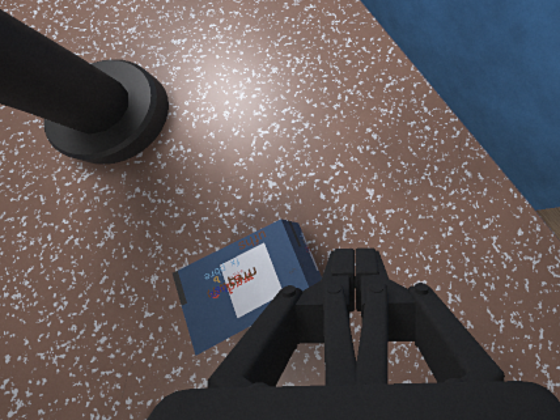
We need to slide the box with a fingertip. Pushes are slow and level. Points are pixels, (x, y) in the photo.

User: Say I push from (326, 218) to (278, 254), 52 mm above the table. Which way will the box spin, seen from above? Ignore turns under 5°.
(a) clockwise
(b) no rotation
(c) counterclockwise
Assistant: b
